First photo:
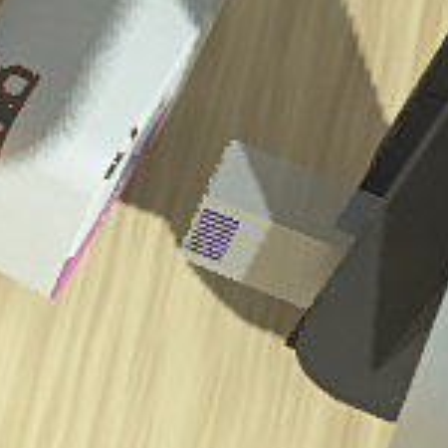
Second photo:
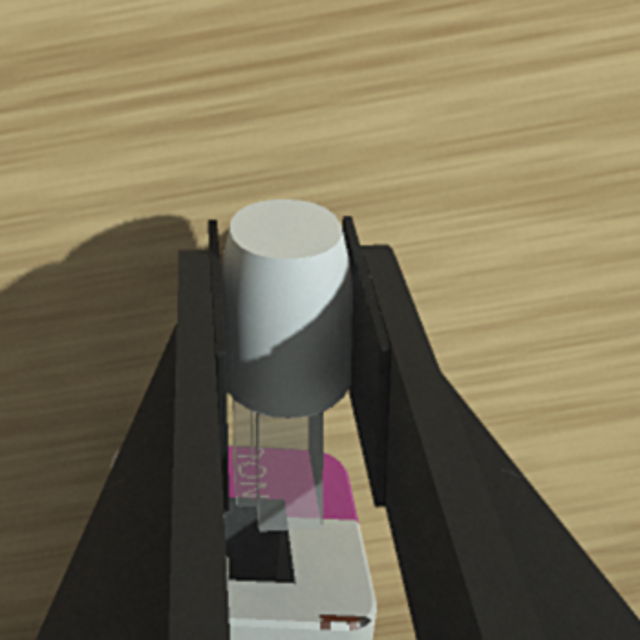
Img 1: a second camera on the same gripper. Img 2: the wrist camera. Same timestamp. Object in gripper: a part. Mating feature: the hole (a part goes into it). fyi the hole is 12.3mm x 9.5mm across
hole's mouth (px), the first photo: (136, 150)
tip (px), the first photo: (202, 198)
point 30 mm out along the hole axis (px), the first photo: (419, 299)
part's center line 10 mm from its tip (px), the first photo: (302, 239)
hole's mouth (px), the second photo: (258, 538)
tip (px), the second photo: (284, 489)
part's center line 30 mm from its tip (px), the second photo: (285, 252)
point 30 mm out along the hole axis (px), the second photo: (281, 305)
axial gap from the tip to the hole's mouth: 7.9 mm
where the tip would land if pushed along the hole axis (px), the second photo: (278, 547)
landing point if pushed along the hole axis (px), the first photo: (129, 160)
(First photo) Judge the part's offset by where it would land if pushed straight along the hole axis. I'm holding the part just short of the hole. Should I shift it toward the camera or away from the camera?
I should shift it away from the camera.
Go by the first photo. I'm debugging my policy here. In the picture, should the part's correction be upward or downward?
Upward
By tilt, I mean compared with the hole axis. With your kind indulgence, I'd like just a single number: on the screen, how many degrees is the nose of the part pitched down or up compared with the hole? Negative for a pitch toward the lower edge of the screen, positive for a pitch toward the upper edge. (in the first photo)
-6°
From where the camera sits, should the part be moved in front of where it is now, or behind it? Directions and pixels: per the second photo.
behind
